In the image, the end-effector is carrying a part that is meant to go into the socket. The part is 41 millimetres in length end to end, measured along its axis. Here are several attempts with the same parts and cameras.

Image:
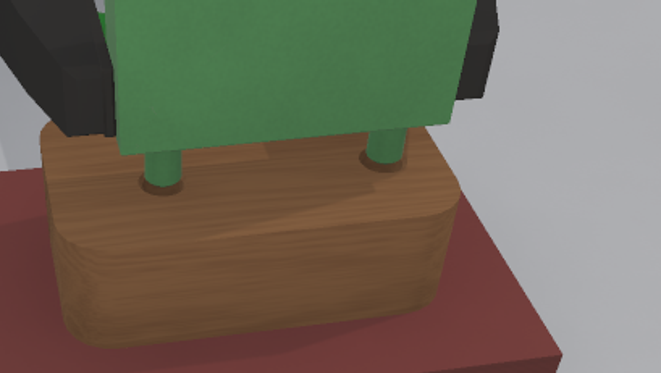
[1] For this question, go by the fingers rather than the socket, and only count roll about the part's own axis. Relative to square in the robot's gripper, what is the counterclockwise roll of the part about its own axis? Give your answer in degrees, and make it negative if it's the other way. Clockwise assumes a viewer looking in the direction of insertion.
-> 0
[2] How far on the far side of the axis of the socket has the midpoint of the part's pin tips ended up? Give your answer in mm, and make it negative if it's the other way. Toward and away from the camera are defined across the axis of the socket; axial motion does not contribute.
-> 0.0
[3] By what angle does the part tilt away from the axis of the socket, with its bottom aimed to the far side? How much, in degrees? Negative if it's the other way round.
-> 0
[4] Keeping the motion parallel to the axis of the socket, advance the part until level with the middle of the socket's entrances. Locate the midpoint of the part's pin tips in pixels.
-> (274, 170)

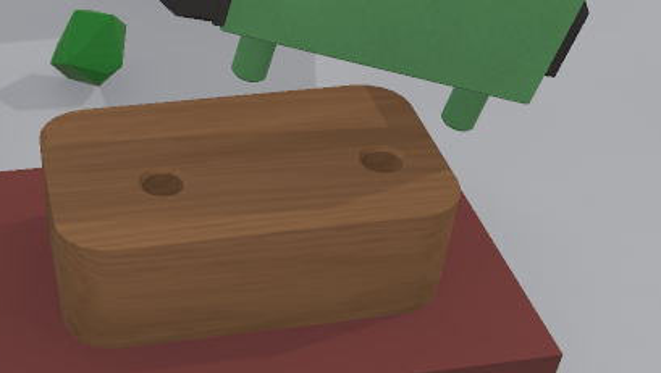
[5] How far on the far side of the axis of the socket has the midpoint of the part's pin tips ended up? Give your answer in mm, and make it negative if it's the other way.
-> 15.1
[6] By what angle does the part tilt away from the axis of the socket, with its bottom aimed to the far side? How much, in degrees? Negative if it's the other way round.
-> -4
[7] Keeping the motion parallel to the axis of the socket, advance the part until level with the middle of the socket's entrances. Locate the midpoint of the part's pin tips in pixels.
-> (349, 131)

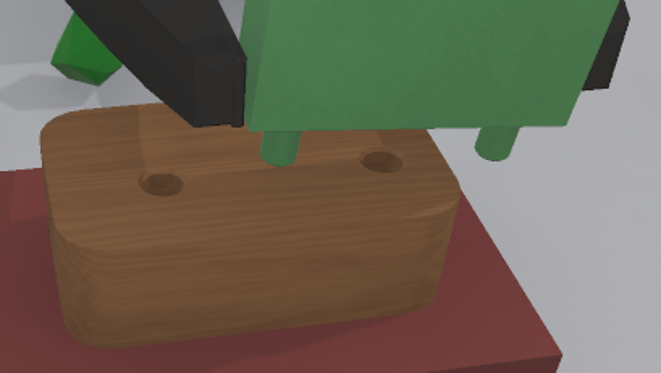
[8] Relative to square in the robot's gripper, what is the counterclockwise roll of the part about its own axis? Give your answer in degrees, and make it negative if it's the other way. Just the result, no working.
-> 0
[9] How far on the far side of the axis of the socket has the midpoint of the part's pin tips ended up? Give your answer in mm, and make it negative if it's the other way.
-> 5.1
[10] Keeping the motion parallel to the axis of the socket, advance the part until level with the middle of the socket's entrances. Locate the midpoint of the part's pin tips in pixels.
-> (384, 165)

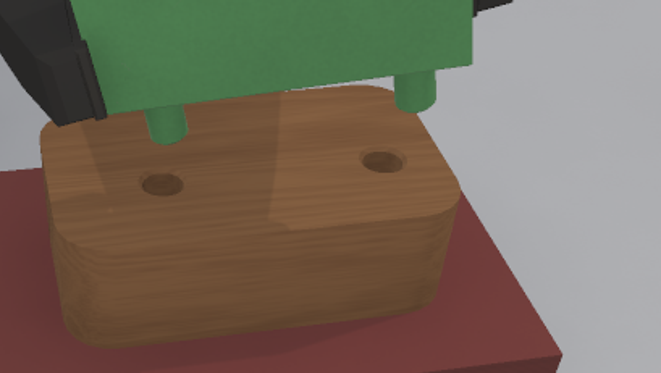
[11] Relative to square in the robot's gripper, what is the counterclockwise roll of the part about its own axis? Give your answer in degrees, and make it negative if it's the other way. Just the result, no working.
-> -14
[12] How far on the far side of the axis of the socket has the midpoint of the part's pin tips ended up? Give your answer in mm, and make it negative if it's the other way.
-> -6.7
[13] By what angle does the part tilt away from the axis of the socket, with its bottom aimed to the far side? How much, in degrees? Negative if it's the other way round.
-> 3
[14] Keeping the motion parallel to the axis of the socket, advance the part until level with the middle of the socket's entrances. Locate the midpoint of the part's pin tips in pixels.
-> (283, 192)

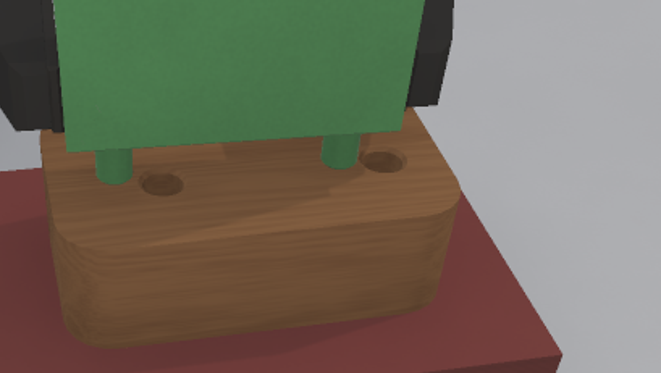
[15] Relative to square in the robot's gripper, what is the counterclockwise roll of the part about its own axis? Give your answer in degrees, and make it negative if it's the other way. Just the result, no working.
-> 0
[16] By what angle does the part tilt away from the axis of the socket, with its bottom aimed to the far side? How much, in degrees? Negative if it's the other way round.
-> 0
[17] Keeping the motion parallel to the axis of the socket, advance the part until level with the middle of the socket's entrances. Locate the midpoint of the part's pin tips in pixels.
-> (227, 169)

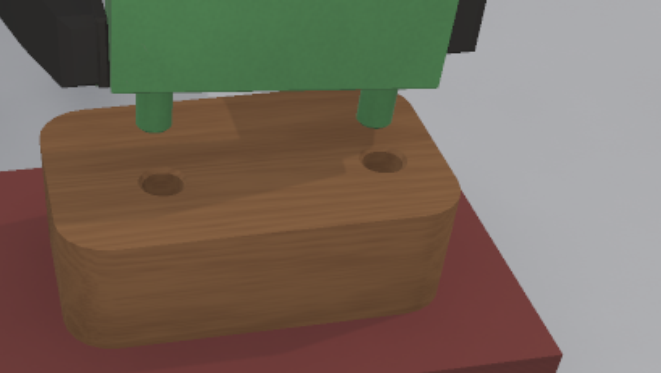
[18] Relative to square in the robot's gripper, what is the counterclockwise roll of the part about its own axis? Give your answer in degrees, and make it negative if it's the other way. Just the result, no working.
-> -3
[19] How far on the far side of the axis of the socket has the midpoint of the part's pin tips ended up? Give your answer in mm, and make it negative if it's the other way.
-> 7.9
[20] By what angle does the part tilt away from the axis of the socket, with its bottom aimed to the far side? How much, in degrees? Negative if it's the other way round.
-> -4
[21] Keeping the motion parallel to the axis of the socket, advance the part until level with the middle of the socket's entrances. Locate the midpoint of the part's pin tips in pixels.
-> (263, 145)

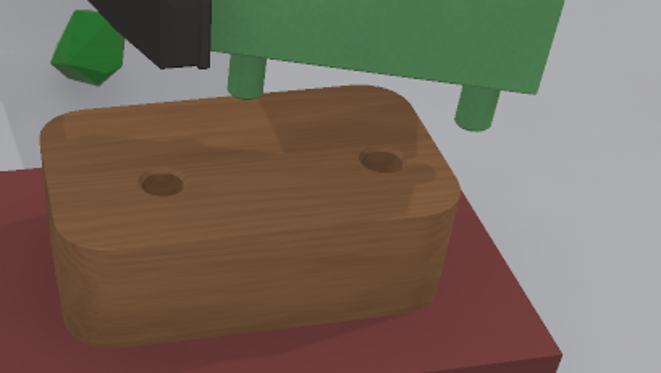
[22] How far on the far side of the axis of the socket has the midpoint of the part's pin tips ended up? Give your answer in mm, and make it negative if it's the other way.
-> 9.4
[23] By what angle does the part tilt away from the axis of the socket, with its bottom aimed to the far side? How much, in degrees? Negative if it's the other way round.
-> -6
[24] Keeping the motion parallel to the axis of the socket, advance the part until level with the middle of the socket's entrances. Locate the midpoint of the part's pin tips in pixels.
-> (351, 148)

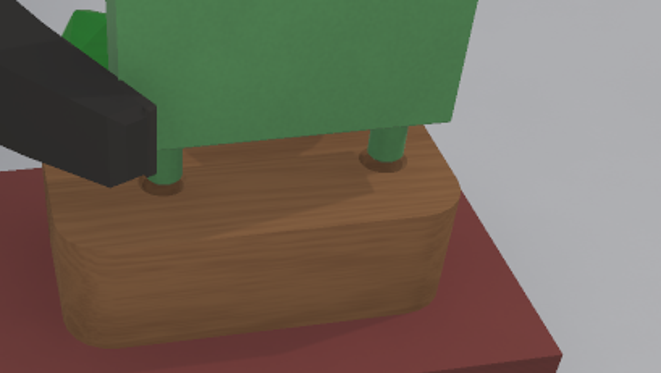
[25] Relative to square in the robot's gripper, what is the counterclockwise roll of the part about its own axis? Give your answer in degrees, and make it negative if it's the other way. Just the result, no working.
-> -27
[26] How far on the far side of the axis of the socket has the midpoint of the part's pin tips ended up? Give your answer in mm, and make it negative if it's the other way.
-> 0.0
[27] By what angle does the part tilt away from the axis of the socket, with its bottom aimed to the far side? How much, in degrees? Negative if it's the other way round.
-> 0
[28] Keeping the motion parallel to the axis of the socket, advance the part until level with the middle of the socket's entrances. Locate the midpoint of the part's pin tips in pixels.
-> (275, 170)
